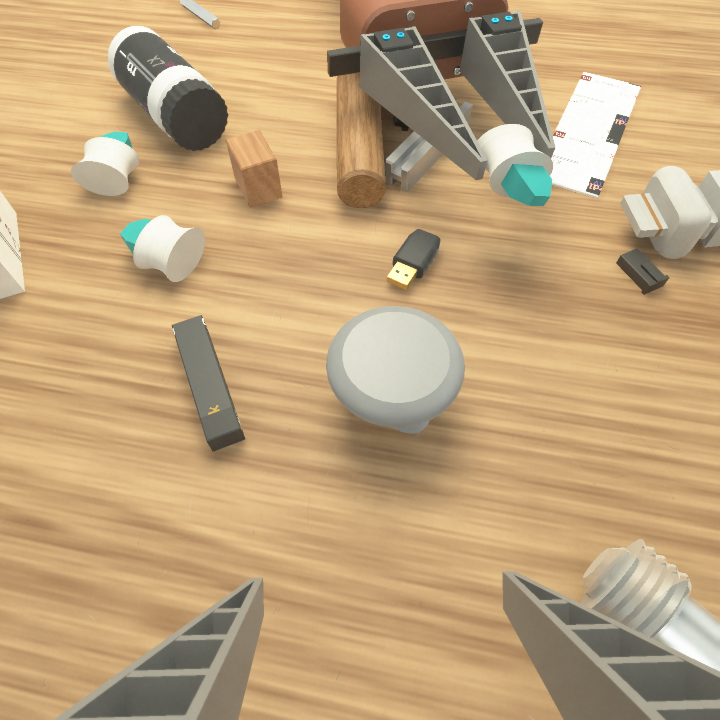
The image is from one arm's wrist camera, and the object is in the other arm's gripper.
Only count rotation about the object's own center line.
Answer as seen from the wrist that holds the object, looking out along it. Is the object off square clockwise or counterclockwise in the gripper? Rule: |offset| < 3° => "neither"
Counterclockwise
